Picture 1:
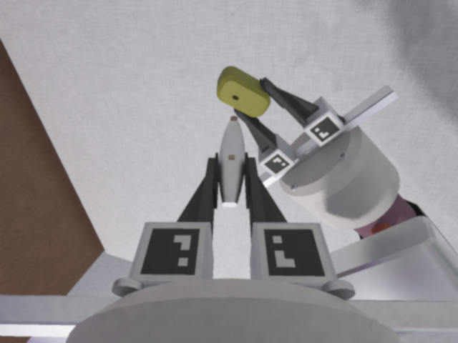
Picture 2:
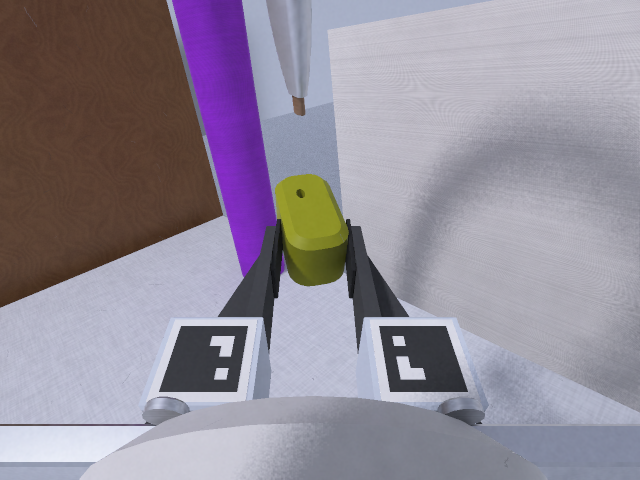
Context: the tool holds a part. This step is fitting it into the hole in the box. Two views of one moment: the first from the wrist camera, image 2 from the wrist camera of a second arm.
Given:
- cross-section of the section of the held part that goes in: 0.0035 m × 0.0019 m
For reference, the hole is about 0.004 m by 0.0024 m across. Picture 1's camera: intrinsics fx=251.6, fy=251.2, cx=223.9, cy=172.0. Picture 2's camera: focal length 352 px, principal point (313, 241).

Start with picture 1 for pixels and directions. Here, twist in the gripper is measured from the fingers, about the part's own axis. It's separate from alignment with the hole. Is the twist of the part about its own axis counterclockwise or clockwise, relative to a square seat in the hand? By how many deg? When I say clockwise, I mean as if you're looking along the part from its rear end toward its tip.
0 deg

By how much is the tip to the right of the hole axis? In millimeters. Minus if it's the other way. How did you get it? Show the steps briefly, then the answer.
Tip at (234, 117), hole at (235, 97)
Gap along the axis ≈ 22.3 mm
Pushed straight in, it lands at (233, 96)
Its miss has a component of 1.7 px left
Scale that way ≈ 1.85 px/mm
Offset = 1.7 / 1.85 = 0.9 mm
=> -0.9

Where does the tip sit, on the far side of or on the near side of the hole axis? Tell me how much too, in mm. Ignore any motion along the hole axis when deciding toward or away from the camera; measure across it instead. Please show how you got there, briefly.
Picture 1: tip at (234, 117), hole at (235, 97)
Picture 2: tip at (299, 113), hole at (300, 193)
Let g be the gap along the axis, d the offset away from picture 1's camera, and s the offset to the right in picture 1
s ≈ -0.9 mm
In picture 1 it looks 8.9 mm out along the axis: 0.43 g + 0.9 d + 0.01 s = 8.9
In picture 2 it looks 18.4 mm out along the axis: 0.79 g - 0.41 d - 0.45 s = 18.4
Solving: g = 22.4 mm, d = -0.8 mm
=> near side, 0.8 mm

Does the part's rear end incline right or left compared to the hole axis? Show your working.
Tip at (234, 117)
50 mm back along its center line: (229, 203)
If it were straight, that would be at (235, 195)
The difference has a component of 5.7 px left
At about 3.01 px/mm, that's 5.7 / 3.01 = 1.9 mm
Its rear end leans asin(1.9 / 50) = 2° that way, so its tip points right
=> left

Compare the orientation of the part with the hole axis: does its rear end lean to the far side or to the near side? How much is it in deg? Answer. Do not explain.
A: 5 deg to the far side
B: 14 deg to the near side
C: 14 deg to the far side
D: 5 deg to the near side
A

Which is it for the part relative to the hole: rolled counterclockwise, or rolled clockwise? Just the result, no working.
counterclockwise
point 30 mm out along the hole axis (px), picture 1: (236, 127)
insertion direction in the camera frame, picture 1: [0.02, -0.67, 0.74]
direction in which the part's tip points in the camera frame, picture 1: [0.05, -0.73, 0.68]
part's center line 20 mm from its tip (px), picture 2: (289, 13)
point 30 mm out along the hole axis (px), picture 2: (299, 81)
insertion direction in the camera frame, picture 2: [-0.02, 0.70, 0.71]
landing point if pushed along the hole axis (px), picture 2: (300, 190)
